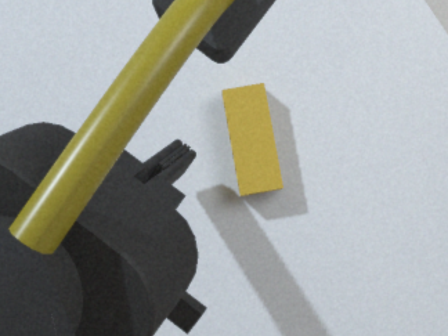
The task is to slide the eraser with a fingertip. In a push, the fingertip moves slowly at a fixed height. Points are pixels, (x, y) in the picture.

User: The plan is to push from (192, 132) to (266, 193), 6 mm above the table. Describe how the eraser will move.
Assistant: It slides, and turns counterclockwise by about 30° (seen from above).
